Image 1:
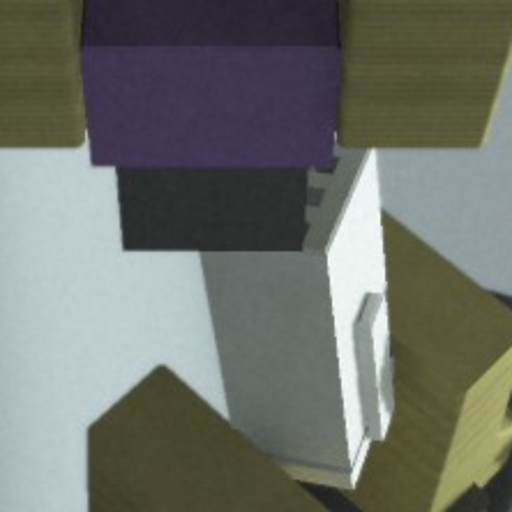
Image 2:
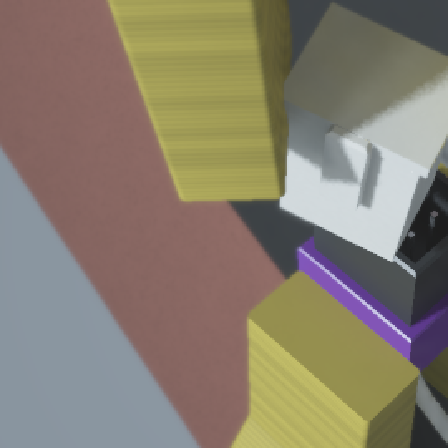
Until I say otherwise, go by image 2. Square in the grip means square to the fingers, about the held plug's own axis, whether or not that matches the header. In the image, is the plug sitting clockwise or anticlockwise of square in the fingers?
clockwise

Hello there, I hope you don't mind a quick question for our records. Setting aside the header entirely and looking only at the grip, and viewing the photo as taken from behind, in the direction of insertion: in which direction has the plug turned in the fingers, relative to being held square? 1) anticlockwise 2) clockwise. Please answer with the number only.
2

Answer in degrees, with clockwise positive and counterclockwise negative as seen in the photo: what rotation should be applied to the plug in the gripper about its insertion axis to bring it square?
-27°

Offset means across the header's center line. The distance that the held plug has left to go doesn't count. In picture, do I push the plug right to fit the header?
Yes

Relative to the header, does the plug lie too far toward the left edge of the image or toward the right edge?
It lies too far toward the left edge.

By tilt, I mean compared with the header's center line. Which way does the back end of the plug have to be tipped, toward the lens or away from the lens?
Away from the lens

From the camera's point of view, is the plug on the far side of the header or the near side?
The near side

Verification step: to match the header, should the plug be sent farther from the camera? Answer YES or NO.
YES

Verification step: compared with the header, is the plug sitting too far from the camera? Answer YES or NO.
NO

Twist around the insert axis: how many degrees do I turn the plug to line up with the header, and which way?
18°, clockwise

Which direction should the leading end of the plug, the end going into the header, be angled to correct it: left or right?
right

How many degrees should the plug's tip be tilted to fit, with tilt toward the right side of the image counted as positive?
4°

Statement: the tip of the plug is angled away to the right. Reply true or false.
false
